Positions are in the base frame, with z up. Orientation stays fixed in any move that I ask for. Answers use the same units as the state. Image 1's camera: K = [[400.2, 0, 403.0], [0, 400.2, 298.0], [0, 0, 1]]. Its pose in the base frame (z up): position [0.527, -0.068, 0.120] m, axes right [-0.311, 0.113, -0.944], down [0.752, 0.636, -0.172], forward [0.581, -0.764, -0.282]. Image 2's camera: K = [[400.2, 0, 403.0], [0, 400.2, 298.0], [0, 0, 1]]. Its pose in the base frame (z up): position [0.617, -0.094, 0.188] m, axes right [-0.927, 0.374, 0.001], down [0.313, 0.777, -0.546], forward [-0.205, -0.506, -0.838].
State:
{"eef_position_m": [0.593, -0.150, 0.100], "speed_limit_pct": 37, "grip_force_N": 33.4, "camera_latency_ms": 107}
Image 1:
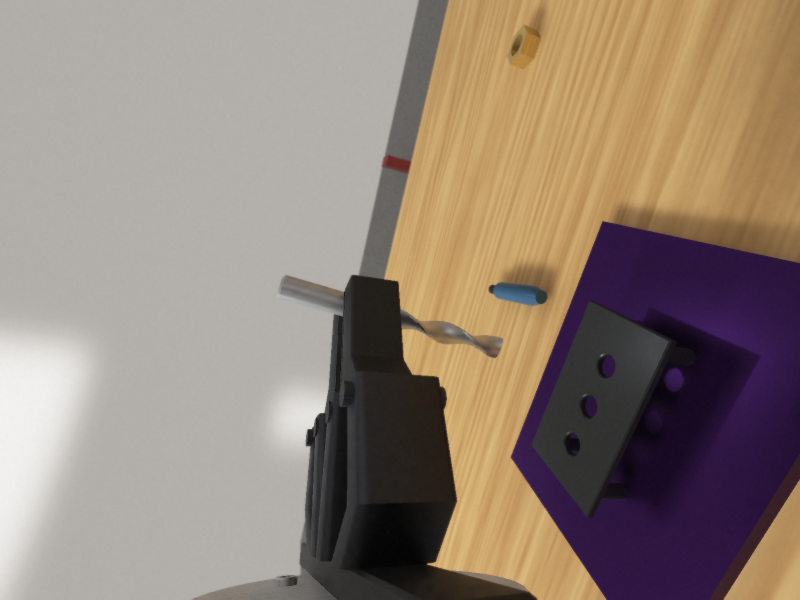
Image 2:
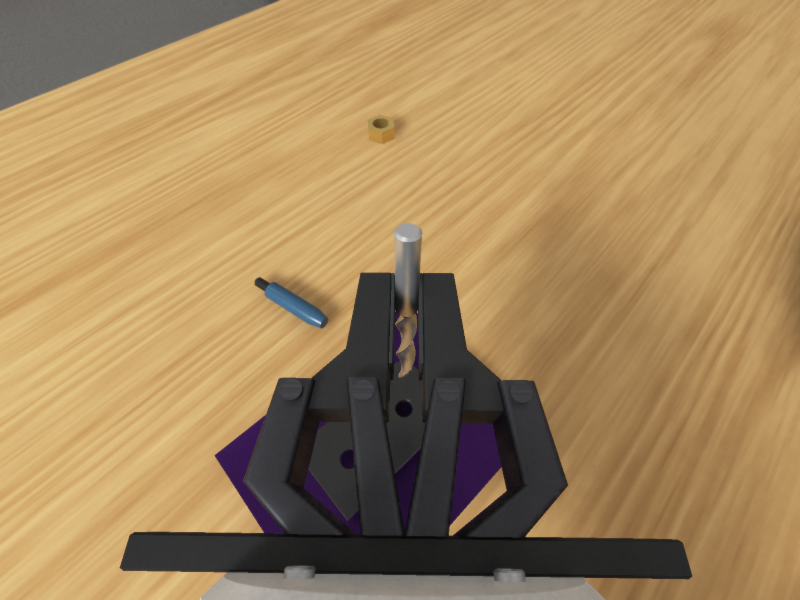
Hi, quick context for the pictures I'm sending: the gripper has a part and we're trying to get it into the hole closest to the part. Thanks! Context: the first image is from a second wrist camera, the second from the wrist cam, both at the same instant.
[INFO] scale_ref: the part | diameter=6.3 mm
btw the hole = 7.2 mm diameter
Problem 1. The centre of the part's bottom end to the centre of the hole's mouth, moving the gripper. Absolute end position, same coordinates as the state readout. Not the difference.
[0.593, -0.150, 0.061]
